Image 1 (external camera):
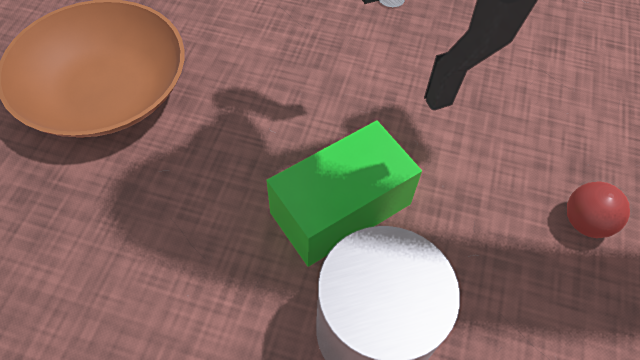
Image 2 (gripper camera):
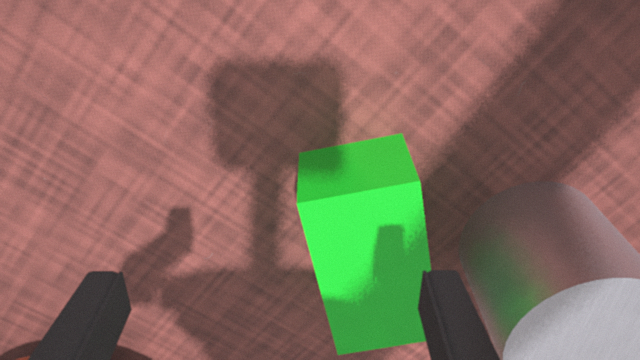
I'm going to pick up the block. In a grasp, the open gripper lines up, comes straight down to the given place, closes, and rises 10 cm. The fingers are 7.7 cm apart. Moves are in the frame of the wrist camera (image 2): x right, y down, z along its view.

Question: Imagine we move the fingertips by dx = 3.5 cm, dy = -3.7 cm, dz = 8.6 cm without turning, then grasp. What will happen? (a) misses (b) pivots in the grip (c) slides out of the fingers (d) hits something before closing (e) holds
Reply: e
